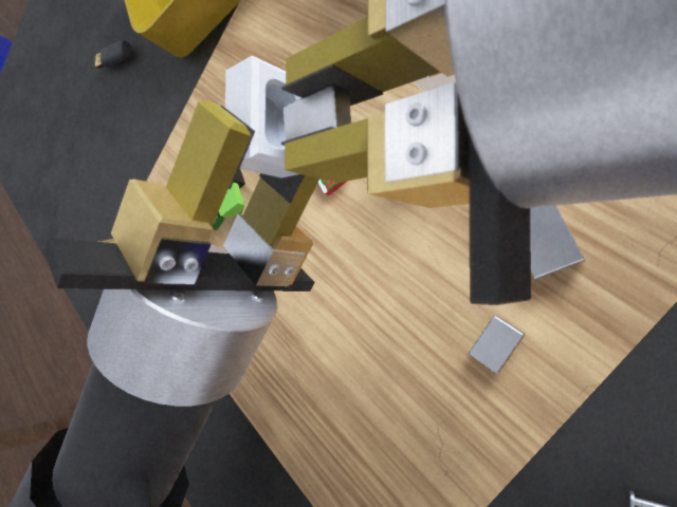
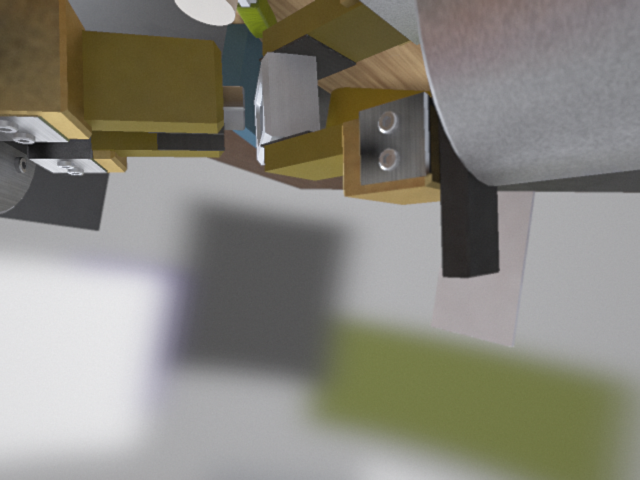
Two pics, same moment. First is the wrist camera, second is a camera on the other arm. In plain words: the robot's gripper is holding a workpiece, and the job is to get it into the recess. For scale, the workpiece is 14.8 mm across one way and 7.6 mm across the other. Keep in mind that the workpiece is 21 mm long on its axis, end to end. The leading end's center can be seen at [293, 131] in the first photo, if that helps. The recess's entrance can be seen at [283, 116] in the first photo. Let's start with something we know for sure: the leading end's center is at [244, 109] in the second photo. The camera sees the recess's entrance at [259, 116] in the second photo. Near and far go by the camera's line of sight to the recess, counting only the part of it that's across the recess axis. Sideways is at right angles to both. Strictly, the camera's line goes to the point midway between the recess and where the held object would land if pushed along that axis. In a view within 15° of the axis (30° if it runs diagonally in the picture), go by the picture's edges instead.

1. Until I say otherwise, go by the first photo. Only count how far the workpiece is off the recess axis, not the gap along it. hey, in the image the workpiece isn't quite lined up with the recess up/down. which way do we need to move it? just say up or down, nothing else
up
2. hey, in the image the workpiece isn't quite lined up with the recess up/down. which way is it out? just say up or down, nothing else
down
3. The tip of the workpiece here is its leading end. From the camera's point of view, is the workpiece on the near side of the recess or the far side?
The near side.
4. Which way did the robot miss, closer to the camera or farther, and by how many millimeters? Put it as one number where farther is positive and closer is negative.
-3.3 mm
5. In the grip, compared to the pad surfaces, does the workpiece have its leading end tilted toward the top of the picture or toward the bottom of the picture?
Down
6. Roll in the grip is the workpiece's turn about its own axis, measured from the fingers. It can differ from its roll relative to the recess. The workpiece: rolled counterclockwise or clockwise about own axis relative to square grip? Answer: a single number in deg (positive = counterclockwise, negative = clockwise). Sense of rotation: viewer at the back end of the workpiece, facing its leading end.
4
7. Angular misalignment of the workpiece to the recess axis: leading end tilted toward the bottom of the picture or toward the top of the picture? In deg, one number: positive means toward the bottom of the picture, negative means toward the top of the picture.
2
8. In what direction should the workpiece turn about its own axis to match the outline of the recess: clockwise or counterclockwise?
Clockwise
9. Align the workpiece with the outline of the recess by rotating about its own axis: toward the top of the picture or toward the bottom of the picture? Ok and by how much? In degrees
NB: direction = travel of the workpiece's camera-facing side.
Up, 4°
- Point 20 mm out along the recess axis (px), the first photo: [328, 100]
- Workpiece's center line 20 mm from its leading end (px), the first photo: [339, 113]
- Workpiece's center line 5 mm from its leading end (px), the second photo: [227, 109]
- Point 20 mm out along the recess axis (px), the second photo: [194, 114]
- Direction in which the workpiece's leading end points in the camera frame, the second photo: [0.98, -0.05, 0.20]
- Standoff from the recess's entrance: 5.0 mm
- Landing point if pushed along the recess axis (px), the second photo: [261, 110]
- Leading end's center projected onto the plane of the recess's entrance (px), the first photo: [282, 135]
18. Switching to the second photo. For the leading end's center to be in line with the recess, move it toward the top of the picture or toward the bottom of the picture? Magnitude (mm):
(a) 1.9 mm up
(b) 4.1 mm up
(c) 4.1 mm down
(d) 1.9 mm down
d
